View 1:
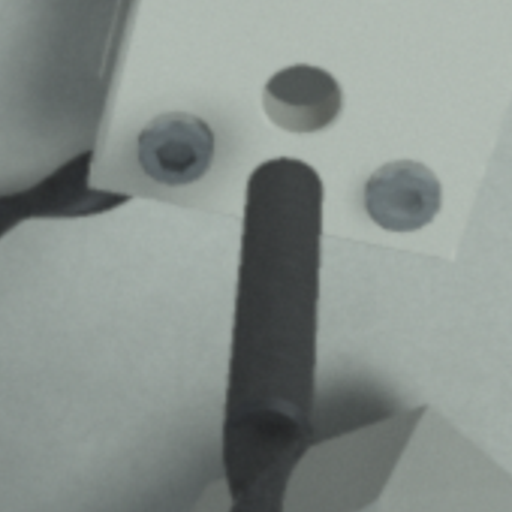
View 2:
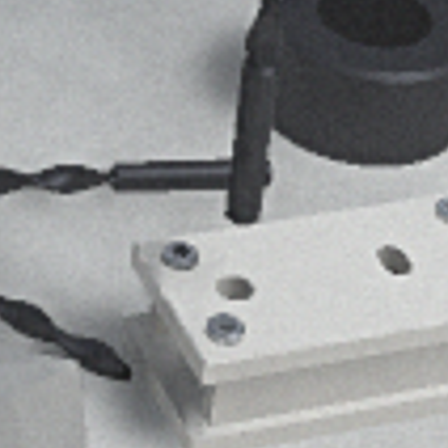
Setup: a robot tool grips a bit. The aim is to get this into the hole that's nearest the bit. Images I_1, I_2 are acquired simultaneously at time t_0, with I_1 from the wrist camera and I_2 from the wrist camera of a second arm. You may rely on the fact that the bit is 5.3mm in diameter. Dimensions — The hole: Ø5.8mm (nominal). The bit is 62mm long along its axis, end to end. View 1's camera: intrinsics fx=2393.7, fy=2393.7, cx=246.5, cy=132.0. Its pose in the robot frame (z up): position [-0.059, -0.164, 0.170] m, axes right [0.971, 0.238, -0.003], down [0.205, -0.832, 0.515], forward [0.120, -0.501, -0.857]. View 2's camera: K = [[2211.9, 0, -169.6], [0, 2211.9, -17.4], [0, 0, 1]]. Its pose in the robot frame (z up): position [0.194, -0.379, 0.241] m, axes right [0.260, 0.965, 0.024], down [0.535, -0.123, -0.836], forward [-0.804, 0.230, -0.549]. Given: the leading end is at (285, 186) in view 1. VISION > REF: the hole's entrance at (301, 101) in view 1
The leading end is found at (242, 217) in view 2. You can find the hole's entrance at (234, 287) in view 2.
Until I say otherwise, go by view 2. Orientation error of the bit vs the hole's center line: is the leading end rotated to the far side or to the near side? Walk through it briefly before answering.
Leading end at (242, 217)
30 mm back along its center line: (262, 48)
If it were straight, that would be at (268, 53)
The difference has a component of 4.5 px to the far side
At about 3.93 px/mm, that's 4.5 / 3.93 = 1.1 mm
Its tail end leans asin(1.1 / 30) = 2° that way, so its leading end points to the near side
Answer: near side
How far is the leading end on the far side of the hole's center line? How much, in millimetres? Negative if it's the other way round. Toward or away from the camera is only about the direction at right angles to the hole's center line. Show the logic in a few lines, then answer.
View 2: leading end at (242, 217), hole at (234, 287)
View 1: leading end at (285, 186), hole at (301, 101)
Let g be the gap along the axis, d the offset away from view 2's camera, and s the offset to the right in view 2
s ≈ -0.5 mm
In view 2 it looks 10.3 mm out along the axis: 0.77 g + 0.64 d = 10.3
In view 1 it looks 5.7 mm out along the axis: 0.5 g - 0.62 d - 0.6 s = 5.7
Solving: g = 12.3 mm, d = 1.2 mm
Answer: 1.2
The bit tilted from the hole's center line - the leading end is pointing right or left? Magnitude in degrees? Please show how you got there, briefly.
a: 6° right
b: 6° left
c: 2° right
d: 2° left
Leading end at (242, 217)
30 mm back along its center line: (262, 48)
If it were straight, that would be at (268, 53)
The difference has a component of 6.8 px left
At about 7.18 px/mm, that's 6.8 / 7.18 = 0.9 mm
Its tail end leans asin(0.9 / 30) = 2° that way, so its leading end points right
Answer: c
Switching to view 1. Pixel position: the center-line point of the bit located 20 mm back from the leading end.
(272, 360)
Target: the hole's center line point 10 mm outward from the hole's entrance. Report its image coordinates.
(303, 174)
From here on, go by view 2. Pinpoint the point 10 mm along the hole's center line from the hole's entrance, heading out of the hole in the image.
(242, 236)
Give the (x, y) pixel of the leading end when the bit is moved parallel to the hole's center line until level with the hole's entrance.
(232, 280)
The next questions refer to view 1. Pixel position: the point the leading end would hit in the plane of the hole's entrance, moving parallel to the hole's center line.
(283, 95)
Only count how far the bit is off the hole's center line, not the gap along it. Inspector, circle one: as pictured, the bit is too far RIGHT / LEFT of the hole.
Left
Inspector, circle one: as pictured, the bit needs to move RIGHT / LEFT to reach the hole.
Right
